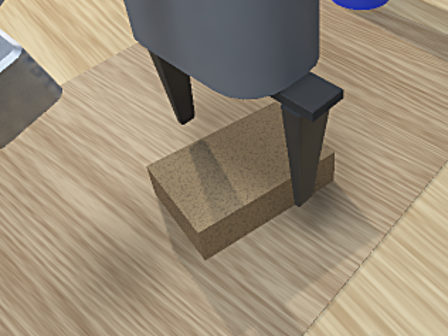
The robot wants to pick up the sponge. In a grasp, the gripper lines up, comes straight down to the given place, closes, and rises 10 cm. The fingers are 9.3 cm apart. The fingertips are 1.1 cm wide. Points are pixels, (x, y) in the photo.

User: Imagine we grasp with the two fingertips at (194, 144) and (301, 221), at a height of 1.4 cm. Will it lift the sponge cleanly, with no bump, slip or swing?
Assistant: Yes.
